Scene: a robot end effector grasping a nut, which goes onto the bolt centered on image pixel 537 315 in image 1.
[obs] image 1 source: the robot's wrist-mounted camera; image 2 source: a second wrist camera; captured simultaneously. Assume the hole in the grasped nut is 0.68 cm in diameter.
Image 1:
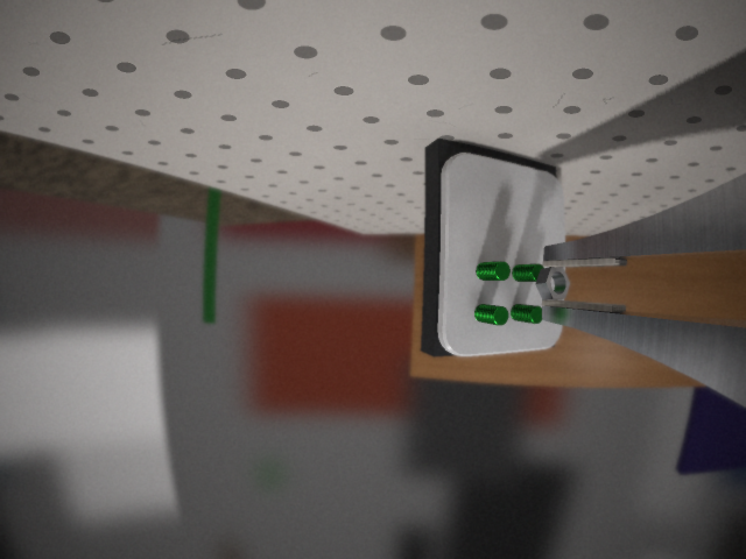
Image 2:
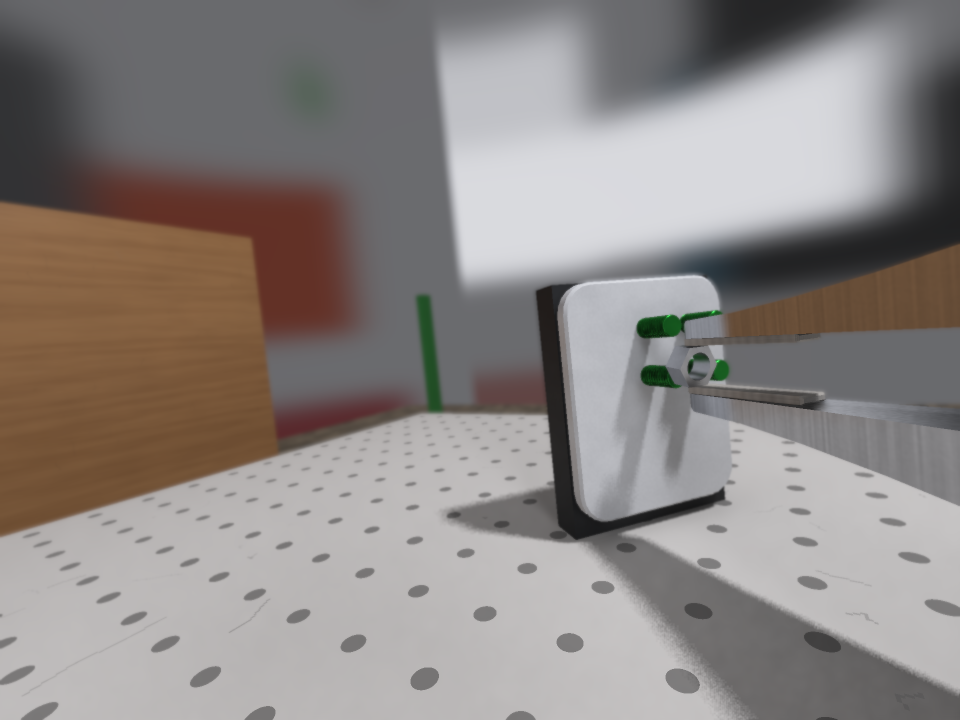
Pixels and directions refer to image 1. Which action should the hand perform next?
Tilt the nut's rear end 7.1° toward the bottom of the picture, pivoting on its leading end. Move the nut 9.8 mm toward the bottom of the picture. Then push it straight on.
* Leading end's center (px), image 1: (547, 284)
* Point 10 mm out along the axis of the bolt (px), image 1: (559, 317)
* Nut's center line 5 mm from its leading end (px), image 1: (558, 282)
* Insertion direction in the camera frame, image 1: [-0.30, -0.01, 0.95]
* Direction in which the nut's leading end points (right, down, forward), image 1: [-0.31, 0.11, 0.94]
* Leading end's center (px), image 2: (682, 363)
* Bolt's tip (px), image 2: (672, 325)
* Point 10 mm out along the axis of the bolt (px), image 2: (704, 322)
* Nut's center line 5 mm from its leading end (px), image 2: (698, 366)
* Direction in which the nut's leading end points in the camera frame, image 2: [-0.30, -0.13, 0.94]
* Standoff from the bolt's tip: 3.1 mm
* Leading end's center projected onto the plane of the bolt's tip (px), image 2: (673, 363)
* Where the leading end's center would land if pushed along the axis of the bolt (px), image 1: (540, 284)
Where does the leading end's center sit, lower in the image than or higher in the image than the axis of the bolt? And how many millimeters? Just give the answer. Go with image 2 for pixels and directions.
Lower, 9.8 mm
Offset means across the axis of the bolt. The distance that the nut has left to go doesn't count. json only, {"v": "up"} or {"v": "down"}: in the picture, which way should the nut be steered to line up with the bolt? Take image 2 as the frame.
{"v": "up"}
